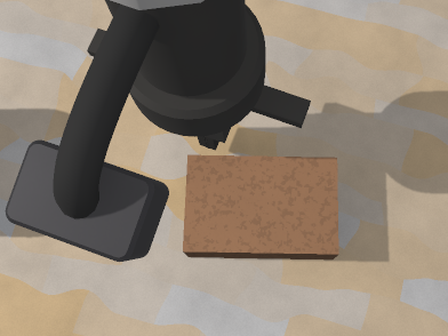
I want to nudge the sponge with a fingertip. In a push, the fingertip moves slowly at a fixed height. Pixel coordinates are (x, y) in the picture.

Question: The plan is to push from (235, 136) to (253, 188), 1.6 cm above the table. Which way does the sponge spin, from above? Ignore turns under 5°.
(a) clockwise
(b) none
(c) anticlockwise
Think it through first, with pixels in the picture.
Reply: In the picture, it goes mostly down.
The center of mass is at (261, 208).
The push's line passes through the center of mass.
Pushing down, through the center of mass, slides it with almost no turn.
Answer: b
